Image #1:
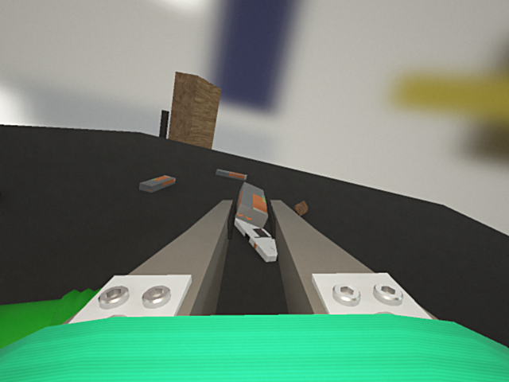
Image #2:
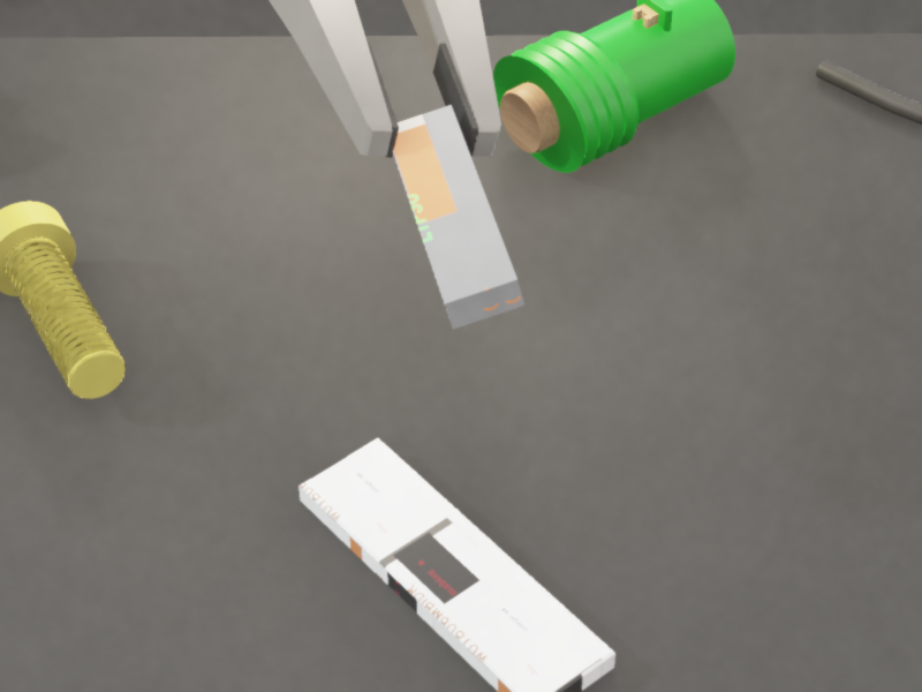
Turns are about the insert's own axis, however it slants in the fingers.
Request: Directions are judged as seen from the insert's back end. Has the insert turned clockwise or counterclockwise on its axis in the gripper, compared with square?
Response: Clockwise
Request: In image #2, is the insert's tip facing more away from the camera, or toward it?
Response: Toward
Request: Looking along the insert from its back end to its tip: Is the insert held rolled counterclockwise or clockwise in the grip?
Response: Clockwise
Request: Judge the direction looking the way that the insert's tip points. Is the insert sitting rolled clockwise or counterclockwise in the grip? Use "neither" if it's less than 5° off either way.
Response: Clockwise
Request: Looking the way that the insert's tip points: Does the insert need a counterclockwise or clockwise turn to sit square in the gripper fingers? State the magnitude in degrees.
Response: Counterclockwise, 25°
